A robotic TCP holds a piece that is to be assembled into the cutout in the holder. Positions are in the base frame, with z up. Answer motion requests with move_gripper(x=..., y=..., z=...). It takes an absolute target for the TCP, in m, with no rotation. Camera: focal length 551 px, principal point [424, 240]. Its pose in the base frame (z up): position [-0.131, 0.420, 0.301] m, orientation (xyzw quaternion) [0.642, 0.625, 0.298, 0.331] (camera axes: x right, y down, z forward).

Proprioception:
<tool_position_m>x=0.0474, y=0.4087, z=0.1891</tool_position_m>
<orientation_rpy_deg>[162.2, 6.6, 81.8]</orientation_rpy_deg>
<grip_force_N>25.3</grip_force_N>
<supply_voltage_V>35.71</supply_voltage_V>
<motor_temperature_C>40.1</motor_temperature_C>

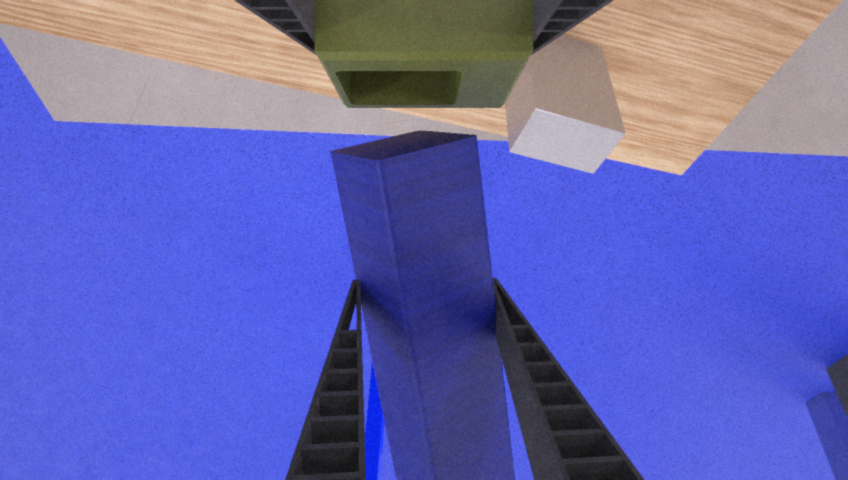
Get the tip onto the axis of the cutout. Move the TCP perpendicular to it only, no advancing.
move_gripper(x=0.0454, y=0.4089, z=0.1905)
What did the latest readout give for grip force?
25.3 N
